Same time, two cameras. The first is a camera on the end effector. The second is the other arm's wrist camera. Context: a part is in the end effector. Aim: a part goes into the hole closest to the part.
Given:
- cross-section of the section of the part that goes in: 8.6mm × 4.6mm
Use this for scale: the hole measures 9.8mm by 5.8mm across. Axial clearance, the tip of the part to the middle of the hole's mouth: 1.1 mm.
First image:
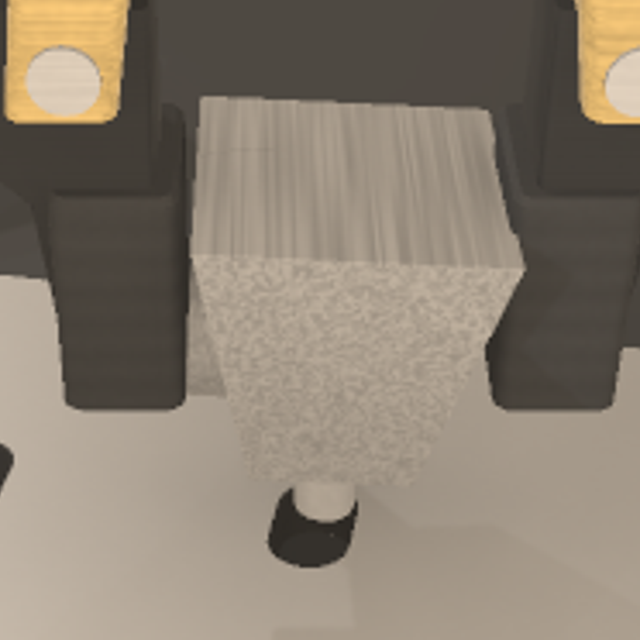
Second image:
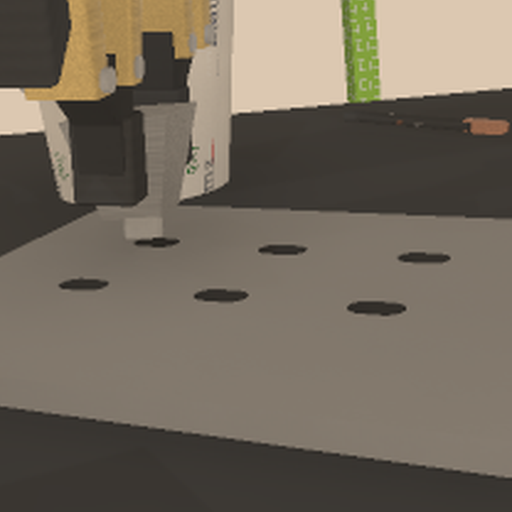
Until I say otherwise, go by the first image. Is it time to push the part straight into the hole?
Not yet. Swing the part's tail end 2° left, pivoting on its tip. Twist it 11° clockwise, as seen from its tail end. Move the part 0.1 cm left and 0.3 cm toward the camera. Then push it straight in.
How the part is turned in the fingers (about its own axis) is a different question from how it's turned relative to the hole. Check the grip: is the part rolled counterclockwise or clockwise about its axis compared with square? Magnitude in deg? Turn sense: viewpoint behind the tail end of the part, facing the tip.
0°
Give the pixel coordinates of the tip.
(323, 488)
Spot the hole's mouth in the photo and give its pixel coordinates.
(313, 523)
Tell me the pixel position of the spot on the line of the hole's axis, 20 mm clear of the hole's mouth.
(320, 304)
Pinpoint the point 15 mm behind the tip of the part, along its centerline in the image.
(337, 323)
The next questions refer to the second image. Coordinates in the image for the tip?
(144, 236)
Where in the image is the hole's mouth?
(156, 242)
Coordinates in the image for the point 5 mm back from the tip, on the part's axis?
(141, 213)
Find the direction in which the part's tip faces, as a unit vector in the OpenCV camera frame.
[0.10, 0.99, 0.12]
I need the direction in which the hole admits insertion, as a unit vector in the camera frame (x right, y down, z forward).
[0.08, 0.98, 0.17]
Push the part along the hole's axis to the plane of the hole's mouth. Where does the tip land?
(144, 241)
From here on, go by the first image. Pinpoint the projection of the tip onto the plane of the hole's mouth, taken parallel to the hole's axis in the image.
(322, 499)
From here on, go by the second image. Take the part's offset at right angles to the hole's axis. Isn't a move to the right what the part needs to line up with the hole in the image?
Yes
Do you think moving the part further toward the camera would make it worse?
No
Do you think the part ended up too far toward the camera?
No
